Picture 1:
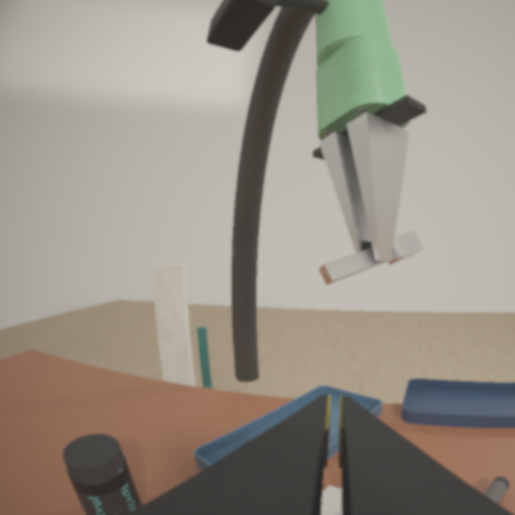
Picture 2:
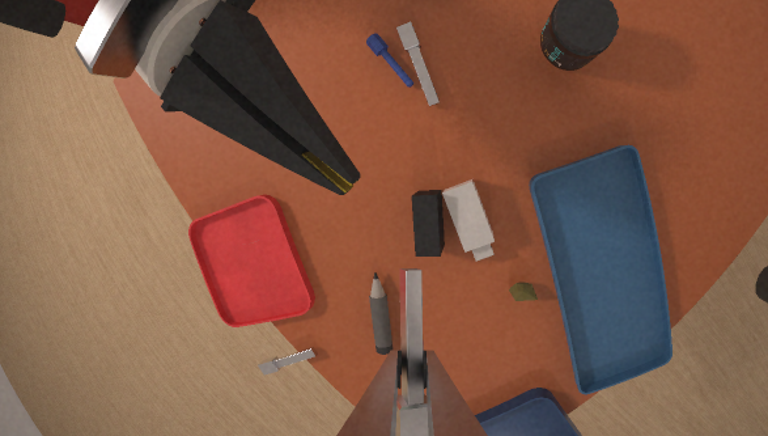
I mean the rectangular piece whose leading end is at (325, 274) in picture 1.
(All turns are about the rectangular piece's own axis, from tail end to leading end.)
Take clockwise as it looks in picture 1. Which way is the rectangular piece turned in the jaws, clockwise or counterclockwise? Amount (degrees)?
Counterclockwise, 16°
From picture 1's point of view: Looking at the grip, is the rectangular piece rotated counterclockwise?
Yes
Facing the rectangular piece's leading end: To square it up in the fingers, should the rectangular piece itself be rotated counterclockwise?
No
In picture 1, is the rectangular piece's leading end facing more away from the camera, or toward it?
Toward
